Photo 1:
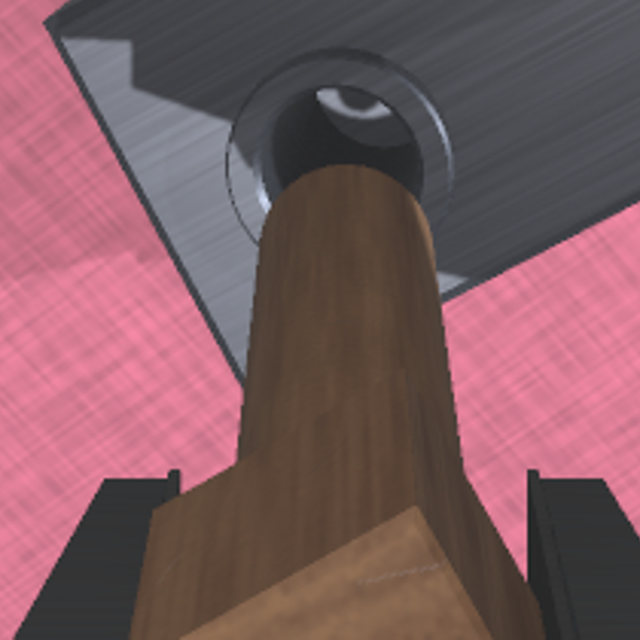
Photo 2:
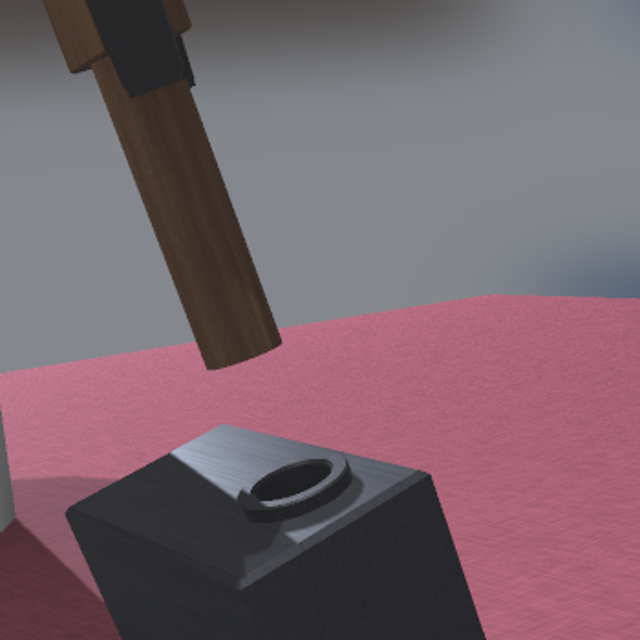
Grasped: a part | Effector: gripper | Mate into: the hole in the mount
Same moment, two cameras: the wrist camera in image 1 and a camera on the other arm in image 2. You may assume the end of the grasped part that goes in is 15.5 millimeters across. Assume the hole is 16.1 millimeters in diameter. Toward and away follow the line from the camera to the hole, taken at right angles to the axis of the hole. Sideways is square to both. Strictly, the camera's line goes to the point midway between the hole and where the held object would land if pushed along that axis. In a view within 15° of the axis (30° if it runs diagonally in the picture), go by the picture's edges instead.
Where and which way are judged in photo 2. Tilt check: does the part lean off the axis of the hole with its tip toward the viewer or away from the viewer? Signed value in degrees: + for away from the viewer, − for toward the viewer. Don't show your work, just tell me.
-8
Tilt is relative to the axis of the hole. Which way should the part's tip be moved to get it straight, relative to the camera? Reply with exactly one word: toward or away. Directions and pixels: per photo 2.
away
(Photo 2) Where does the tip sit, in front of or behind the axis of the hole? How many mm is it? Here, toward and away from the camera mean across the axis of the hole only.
Behind, 4 mm
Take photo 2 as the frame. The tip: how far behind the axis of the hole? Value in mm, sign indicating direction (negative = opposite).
4
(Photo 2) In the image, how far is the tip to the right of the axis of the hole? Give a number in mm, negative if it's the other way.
0
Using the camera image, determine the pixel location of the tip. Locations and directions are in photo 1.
(345, 251)
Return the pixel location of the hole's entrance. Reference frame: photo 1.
(337, 170)
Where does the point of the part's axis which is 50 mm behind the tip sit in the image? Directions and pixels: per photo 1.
(349, 497)
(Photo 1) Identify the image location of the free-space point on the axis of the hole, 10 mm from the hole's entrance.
(323, 200)
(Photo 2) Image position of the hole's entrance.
(291, 479)
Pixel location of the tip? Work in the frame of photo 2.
(244, 356)
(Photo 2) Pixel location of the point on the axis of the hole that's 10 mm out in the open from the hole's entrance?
(274, 434)
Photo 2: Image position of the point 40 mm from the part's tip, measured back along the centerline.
(169, 153)
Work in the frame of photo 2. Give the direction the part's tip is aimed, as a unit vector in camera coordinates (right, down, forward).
[0.32, 0.91, 0.24]
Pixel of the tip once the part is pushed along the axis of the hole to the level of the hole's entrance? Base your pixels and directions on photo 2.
(289, 472)
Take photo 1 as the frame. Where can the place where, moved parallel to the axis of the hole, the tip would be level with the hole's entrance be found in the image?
(380, 169)
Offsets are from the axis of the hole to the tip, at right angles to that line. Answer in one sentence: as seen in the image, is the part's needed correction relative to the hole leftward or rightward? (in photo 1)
Its needed correction is leftward.
